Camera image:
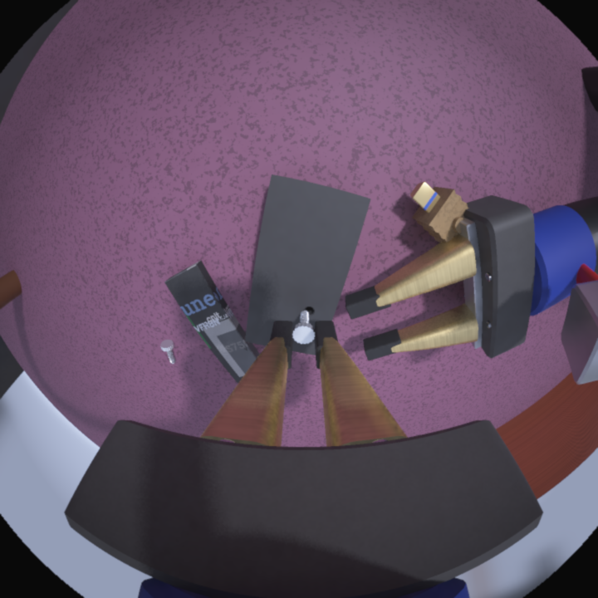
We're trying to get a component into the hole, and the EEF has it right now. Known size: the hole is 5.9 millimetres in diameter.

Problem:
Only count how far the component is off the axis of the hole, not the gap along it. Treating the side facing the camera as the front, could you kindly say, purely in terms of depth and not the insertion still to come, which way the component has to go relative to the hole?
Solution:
Toward the front
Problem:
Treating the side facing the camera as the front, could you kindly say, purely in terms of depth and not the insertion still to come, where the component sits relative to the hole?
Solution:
Behind it
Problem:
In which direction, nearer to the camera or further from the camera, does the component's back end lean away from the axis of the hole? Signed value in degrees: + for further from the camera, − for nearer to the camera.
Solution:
0
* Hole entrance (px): [309, 311]
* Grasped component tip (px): [304, 313]
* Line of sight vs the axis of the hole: 31°
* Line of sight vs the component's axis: 32°
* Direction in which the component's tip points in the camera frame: [0.03, -0.45, 0.89]
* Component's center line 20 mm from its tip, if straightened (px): [304, 333]
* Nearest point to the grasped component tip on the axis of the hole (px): [309, 311]
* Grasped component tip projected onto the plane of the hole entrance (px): [304, 313]
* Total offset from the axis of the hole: 0.0031 m
